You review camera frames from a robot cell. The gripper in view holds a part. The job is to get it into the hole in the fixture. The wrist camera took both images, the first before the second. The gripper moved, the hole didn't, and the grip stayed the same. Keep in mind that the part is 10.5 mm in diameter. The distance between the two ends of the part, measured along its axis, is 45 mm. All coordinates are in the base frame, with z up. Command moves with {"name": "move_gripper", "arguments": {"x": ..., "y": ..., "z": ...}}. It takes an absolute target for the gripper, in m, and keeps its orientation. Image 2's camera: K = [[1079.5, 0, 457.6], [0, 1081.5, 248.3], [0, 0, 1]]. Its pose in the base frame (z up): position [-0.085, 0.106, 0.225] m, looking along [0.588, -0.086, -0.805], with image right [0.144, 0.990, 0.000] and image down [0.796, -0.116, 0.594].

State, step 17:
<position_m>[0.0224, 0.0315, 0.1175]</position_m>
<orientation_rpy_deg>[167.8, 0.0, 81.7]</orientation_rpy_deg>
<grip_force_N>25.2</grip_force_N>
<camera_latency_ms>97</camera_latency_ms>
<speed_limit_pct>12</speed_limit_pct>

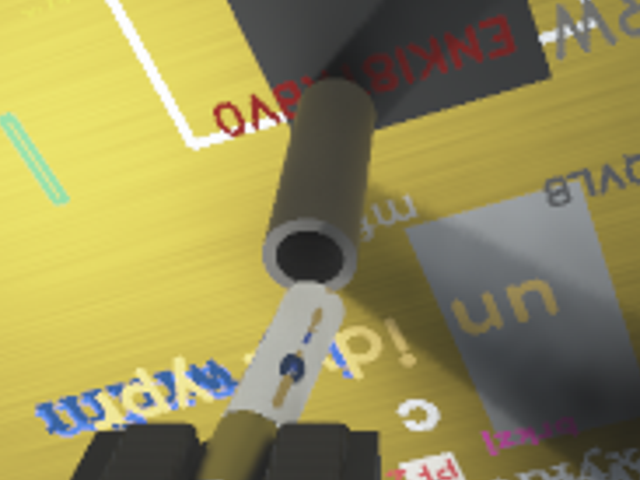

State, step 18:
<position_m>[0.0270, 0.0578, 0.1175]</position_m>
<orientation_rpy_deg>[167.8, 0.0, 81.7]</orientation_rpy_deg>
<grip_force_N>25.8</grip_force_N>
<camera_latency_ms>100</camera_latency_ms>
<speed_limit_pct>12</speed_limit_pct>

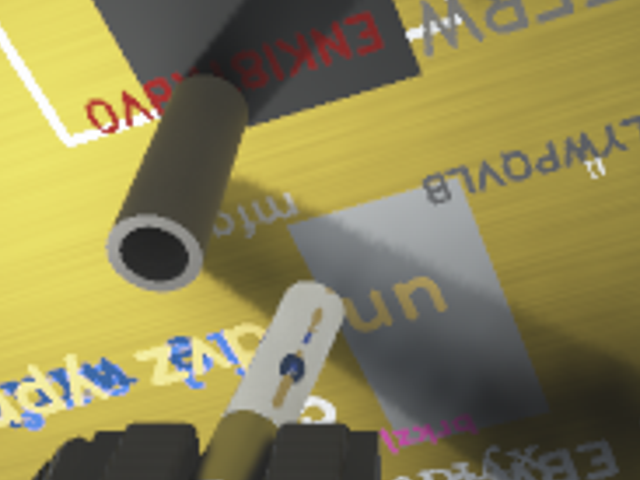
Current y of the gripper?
0.0578 m
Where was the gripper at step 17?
[0.0224, 0.0315, 0.1175]
